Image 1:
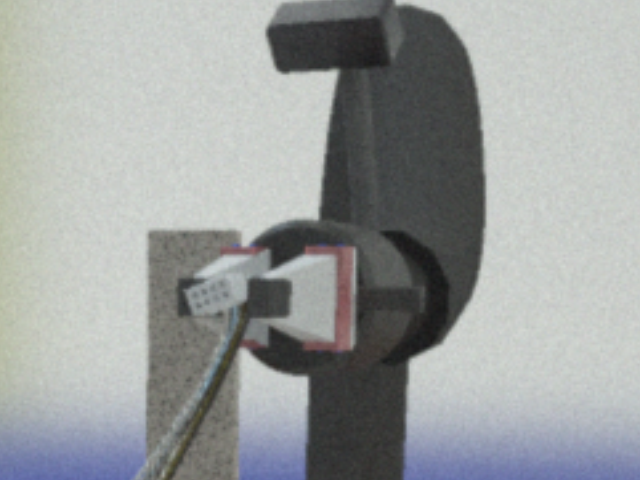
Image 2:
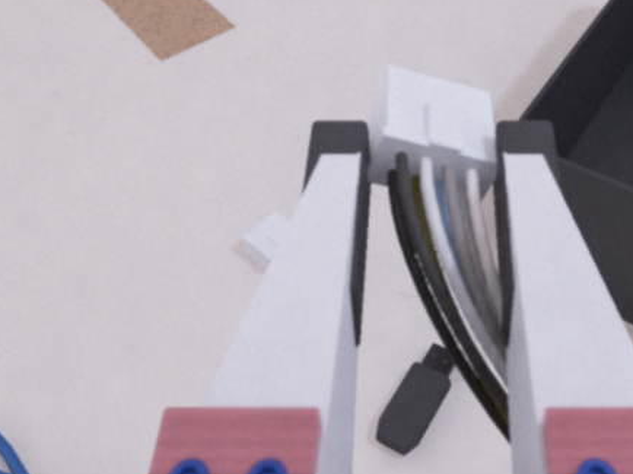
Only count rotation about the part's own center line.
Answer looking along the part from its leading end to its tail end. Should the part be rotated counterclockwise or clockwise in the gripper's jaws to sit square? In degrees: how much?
21 degrees clockwise

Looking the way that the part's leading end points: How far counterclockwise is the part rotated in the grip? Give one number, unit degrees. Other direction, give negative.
-21

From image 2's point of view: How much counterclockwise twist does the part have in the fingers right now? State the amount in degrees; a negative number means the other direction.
-21
